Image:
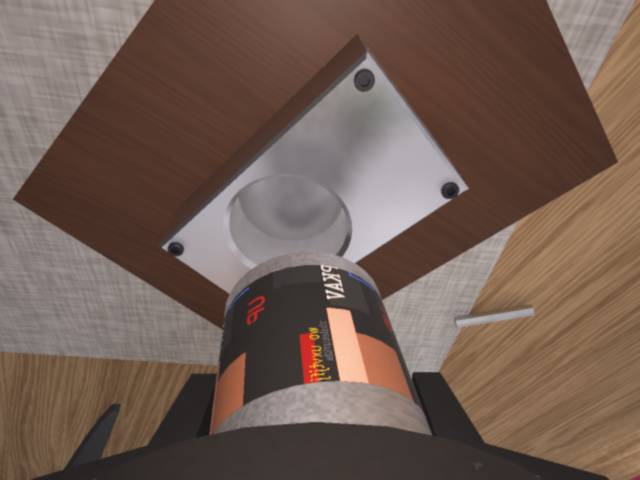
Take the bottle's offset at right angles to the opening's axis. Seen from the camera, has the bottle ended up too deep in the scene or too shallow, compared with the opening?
Too shallow
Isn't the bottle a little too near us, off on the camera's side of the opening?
Yes
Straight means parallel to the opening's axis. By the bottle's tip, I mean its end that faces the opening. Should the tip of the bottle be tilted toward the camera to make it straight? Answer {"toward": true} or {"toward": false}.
{"toward": true}
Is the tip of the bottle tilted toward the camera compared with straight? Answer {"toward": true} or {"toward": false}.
{"toward": false}
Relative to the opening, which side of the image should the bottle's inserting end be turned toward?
Right
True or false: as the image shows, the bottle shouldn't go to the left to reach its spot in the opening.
False
